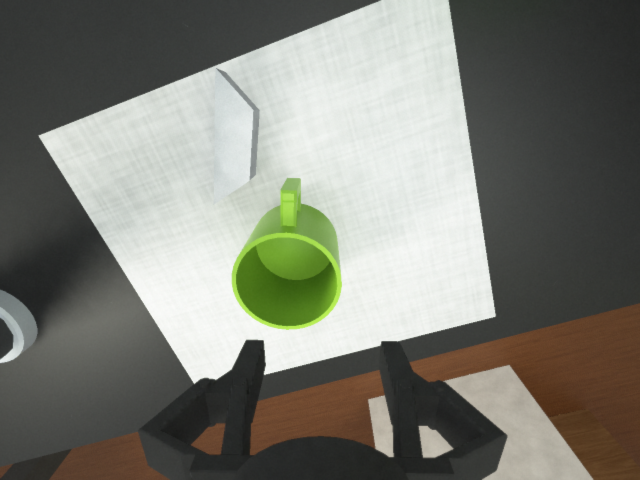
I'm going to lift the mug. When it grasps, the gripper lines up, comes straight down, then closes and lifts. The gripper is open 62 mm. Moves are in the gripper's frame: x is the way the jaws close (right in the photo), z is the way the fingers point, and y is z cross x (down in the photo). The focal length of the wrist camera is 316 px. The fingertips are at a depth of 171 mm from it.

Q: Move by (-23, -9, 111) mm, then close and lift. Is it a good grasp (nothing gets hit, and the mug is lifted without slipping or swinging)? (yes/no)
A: no

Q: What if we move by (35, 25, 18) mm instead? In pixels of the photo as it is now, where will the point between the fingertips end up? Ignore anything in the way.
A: (379, 366)

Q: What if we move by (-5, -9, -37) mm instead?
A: (310, 399)

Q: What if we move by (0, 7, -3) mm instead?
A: (322, 368)

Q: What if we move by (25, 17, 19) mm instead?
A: (362, 354)
